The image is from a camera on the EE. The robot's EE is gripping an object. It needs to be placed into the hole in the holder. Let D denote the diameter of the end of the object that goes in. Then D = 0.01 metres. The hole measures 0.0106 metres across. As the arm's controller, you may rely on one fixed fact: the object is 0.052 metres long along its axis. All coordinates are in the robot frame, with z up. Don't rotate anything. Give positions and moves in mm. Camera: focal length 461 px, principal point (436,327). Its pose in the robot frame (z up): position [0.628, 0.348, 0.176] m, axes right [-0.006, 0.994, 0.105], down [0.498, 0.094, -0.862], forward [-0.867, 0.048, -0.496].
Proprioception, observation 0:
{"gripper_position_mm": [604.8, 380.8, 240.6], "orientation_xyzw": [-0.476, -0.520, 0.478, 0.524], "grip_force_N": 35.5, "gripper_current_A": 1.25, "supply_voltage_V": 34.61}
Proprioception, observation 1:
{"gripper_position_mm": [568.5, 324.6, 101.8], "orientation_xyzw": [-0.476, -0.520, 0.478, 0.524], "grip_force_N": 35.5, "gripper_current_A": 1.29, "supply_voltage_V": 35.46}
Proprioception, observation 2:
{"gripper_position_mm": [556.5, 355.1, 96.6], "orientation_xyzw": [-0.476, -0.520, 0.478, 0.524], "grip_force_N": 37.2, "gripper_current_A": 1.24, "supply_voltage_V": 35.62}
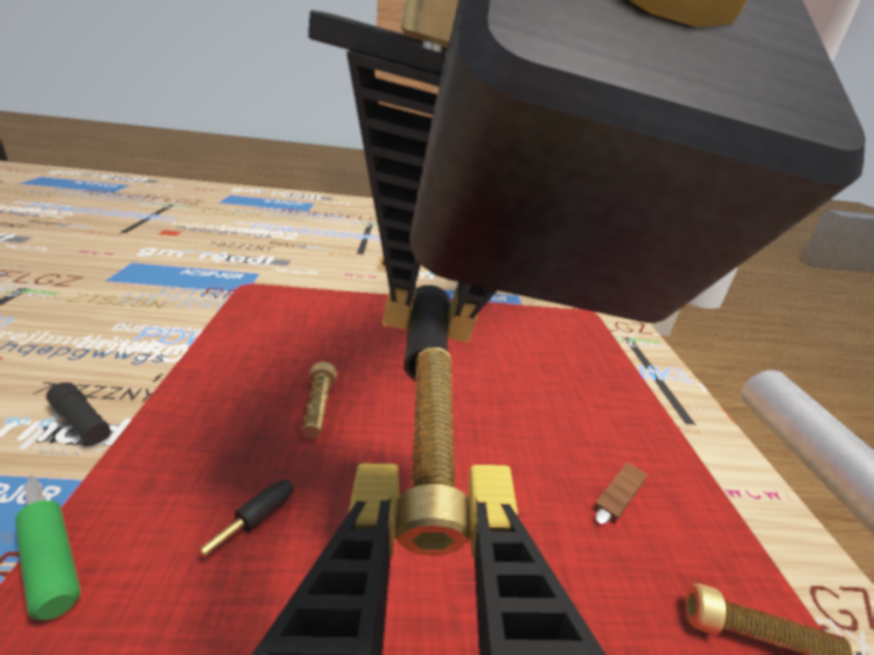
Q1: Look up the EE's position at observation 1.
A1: [568.5, 324.6, 101.8]
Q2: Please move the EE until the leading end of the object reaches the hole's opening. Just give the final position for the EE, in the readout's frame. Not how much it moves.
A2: [554.0, 353.1, 92.0]
